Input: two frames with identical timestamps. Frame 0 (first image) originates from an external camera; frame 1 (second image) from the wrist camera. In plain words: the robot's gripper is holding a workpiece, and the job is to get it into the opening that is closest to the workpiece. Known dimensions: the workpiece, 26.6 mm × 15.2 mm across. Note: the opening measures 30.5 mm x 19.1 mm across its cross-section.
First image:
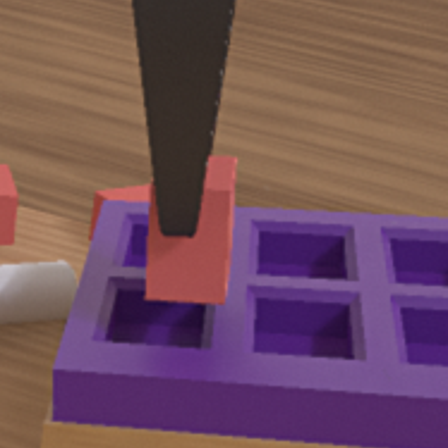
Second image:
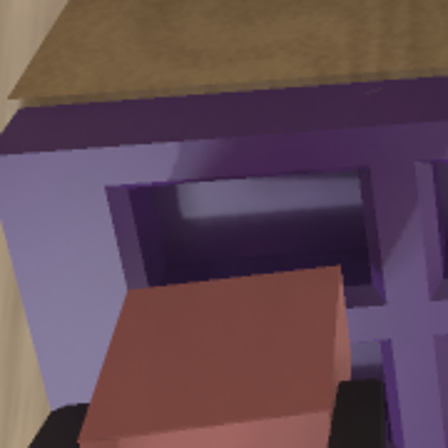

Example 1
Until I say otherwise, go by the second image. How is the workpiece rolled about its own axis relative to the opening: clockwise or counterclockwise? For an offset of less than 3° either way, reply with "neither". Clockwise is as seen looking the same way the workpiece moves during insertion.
neither
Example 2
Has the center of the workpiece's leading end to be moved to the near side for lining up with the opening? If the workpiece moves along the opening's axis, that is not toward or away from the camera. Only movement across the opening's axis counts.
Yes
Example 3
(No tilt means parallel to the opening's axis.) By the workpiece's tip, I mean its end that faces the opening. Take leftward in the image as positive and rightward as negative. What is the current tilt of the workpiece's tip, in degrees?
3.8°
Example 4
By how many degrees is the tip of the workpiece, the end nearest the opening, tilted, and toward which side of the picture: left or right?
3.8° to the left
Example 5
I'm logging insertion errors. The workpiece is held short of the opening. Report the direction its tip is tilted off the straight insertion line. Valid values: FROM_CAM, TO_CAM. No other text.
FROM_CAM
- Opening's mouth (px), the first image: (157, 310)
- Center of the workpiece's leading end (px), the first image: (189, 281)
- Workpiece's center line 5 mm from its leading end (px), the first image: (190, 258)
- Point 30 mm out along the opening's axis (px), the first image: (162, 172)
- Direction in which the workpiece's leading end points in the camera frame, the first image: [0.01, 0.96, 0.29]
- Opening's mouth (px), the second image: (250, 247)
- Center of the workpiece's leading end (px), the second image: (242, 323)
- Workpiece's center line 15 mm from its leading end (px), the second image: (225, 417)
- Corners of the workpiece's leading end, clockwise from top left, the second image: (127, 288), (340, 264), (351, 356), (146, 382)
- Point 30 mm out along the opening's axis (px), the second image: (194, 434)
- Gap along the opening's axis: 7 mm
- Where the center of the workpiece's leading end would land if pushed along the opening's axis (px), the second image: (253, 284)
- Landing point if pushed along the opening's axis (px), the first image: (187, 313)
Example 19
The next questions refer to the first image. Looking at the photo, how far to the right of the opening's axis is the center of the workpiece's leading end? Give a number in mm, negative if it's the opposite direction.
6
